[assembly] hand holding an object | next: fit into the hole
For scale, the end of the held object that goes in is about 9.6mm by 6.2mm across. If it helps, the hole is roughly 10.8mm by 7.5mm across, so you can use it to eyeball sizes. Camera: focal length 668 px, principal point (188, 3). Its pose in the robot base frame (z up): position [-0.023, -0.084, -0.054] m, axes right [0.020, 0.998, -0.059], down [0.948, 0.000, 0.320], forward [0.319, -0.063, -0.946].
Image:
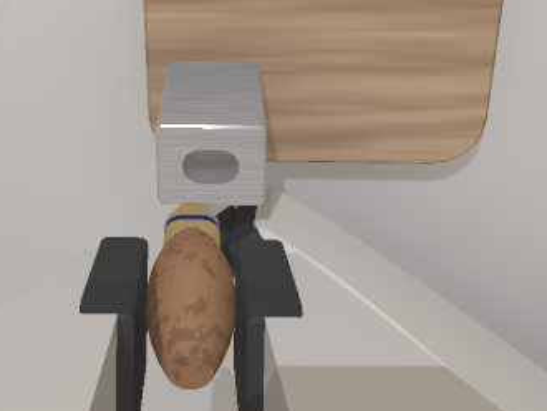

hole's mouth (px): (210, 166)
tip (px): (192, 210)
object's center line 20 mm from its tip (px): (191, 290)
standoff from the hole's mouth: 7.5 mm
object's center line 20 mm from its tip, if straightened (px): (185, 290)
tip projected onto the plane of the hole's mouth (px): (194, 186)

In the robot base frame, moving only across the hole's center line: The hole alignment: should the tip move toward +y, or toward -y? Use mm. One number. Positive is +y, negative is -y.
3.2

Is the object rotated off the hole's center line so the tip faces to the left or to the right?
left

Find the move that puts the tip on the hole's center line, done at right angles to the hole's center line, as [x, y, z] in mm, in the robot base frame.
[-4.5, 3.2, 0.0]

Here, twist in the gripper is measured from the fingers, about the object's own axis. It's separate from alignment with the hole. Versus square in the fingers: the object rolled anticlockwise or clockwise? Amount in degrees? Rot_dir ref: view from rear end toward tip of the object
0°

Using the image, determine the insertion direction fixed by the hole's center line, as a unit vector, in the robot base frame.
[0.00, 0.00, -1.00]

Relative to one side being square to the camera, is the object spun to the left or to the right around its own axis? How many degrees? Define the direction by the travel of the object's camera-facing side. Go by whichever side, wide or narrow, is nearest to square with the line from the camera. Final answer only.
0°

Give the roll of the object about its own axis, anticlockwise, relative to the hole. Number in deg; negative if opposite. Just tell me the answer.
-2

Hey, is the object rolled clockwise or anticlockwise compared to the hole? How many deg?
clockwise, 2°

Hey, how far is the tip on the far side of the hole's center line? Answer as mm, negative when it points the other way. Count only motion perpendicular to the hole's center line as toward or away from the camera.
4.7
